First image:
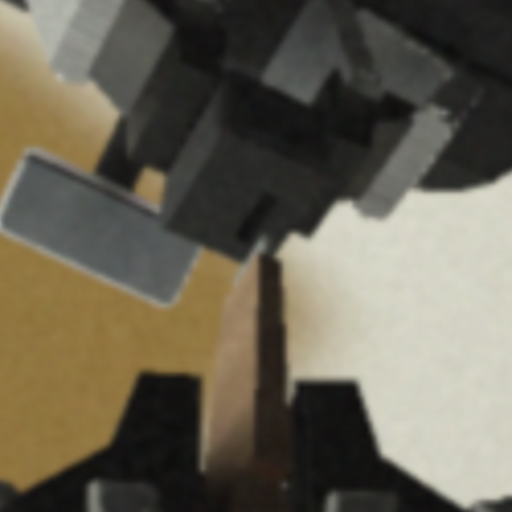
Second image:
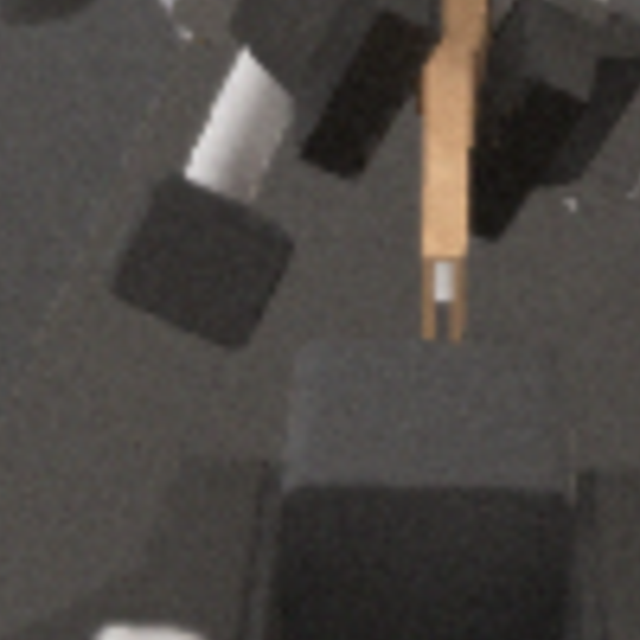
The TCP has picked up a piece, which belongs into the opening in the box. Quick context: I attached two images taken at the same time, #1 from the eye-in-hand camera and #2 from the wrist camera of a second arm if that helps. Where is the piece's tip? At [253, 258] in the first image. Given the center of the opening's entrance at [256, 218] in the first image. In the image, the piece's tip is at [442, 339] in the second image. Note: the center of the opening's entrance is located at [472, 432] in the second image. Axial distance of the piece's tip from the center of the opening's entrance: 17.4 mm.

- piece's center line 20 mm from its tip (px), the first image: [249, 353]
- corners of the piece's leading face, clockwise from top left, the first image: [263, 235], [272, 239], [243, 281], [235, 277]
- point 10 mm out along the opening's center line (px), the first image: [254, 257]
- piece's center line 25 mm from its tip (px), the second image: [445, 182]
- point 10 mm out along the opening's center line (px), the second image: [472, 350]
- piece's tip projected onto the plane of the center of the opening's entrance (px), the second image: [439, 475]
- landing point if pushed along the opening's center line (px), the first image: [256, 189]

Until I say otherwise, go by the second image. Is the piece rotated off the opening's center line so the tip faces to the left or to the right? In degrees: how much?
0 deg

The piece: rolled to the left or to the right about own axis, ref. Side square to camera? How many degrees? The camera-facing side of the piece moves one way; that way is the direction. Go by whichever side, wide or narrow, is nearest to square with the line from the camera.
0 deg

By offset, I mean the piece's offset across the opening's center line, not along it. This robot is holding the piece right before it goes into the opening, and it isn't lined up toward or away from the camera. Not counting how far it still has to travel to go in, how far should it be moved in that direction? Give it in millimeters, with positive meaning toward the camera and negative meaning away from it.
+4.9 mm

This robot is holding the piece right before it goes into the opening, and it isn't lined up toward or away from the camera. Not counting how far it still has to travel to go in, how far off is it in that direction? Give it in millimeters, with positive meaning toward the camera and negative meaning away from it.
-4.9 mm

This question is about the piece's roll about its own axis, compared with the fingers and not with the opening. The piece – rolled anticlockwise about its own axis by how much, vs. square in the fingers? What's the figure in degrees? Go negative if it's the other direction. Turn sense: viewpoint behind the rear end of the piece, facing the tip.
-26

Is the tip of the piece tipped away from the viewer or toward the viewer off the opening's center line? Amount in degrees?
toward, 1 deg
